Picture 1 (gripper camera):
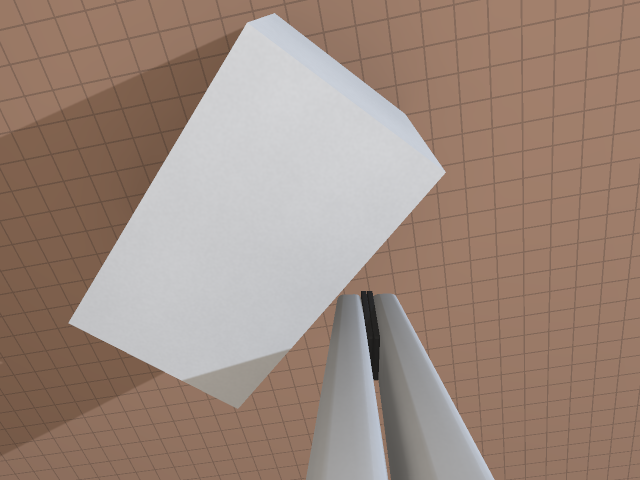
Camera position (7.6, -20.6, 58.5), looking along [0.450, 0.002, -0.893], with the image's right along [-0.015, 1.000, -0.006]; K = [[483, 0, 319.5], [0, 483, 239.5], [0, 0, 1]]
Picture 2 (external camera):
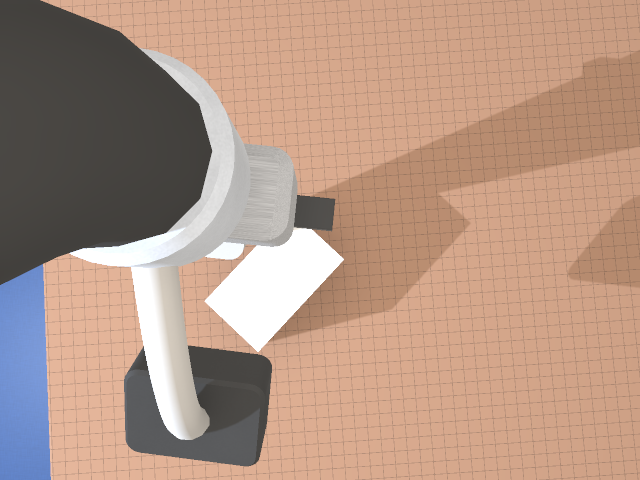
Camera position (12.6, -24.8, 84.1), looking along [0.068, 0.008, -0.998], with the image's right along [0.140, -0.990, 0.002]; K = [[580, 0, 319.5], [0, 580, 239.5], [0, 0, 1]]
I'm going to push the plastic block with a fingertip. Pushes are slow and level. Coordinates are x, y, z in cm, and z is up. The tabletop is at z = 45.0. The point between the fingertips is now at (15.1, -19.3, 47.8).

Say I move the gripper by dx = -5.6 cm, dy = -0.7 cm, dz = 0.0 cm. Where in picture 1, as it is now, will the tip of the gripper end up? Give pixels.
(349, 94)

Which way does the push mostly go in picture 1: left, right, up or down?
up

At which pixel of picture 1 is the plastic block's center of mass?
(256, 206)

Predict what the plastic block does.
It slides, and turns counterclockwise by about 30° (seen from above).

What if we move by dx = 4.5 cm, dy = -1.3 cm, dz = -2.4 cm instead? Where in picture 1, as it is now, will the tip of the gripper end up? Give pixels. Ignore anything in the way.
(315, 376)

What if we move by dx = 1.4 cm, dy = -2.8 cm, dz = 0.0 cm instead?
(262, 348)
